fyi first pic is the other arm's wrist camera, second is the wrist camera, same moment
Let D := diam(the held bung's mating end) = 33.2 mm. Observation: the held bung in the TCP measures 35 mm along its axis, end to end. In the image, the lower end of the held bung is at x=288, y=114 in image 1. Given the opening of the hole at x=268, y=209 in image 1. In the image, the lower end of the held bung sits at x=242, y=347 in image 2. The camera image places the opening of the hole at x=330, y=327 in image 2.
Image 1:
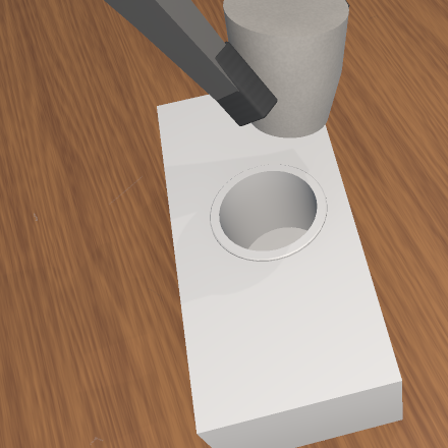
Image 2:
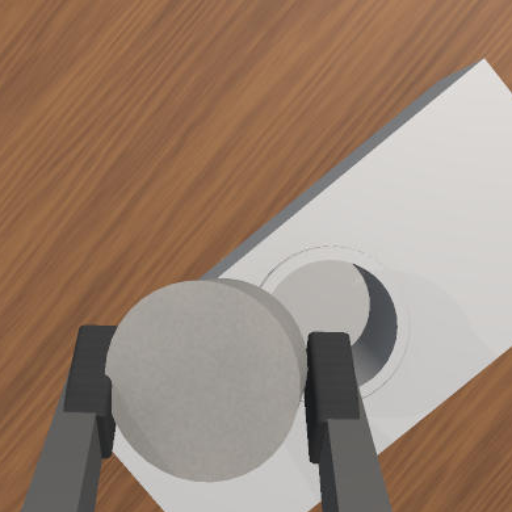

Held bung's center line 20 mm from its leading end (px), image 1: x=287, y=56
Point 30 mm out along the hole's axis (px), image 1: x=248, y=149
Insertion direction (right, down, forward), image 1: [0.06, 0.46, 0.88]
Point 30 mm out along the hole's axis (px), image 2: x=351, y=353
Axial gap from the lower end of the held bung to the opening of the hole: 23.2 mm
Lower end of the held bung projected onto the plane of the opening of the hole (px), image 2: x=239, y=327
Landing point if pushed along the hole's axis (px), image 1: x=299, y=162
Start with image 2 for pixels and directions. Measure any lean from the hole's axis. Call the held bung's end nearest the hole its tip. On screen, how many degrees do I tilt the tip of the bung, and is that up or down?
2°, up
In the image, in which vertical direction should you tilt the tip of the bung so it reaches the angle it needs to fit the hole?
Up
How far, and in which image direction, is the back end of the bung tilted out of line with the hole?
14° to the left
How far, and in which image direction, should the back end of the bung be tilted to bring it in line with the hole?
14° to the right
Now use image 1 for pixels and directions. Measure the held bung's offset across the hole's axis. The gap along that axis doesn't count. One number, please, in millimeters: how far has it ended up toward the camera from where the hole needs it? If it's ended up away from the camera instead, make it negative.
-17.1 mm
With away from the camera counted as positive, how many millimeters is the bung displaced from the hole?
17.1 mm
